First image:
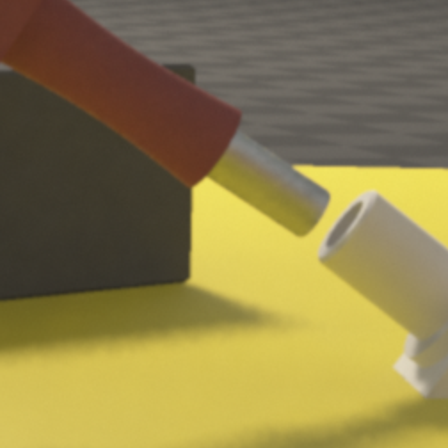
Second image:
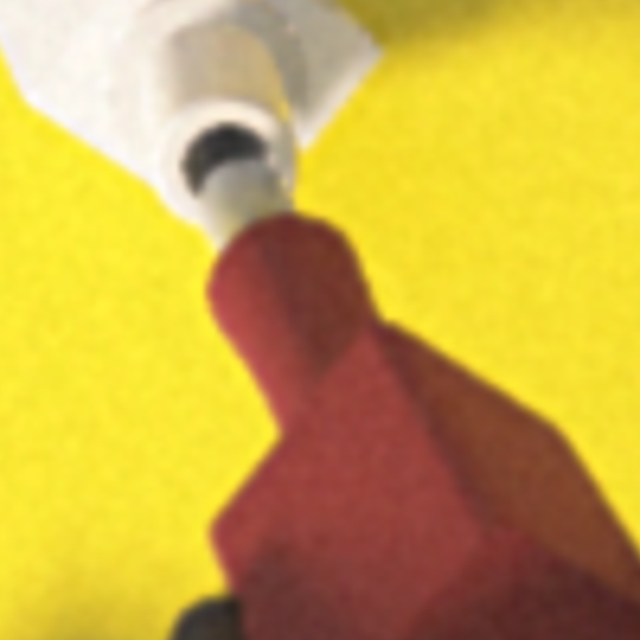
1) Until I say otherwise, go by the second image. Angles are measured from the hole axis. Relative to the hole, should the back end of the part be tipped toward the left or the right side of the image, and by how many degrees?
Toward the left side, 6.1 degrees
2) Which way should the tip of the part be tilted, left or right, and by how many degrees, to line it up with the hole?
Right, 6.1 degrees
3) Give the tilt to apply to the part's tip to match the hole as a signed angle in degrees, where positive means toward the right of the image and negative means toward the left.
+6.1°
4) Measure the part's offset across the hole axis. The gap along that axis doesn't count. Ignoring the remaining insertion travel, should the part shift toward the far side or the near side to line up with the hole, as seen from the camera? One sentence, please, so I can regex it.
It should shift toward the near side.
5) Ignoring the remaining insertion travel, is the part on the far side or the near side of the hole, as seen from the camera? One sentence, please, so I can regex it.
It is on the far side.
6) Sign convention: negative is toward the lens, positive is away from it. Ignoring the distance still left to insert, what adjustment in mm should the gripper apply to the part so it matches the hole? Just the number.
-1.2
